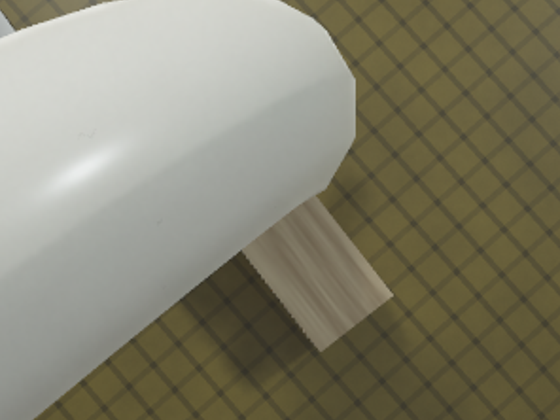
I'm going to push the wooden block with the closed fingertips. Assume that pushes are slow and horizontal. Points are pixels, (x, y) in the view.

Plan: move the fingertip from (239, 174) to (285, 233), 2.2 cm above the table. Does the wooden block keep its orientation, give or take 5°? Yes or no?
Yes
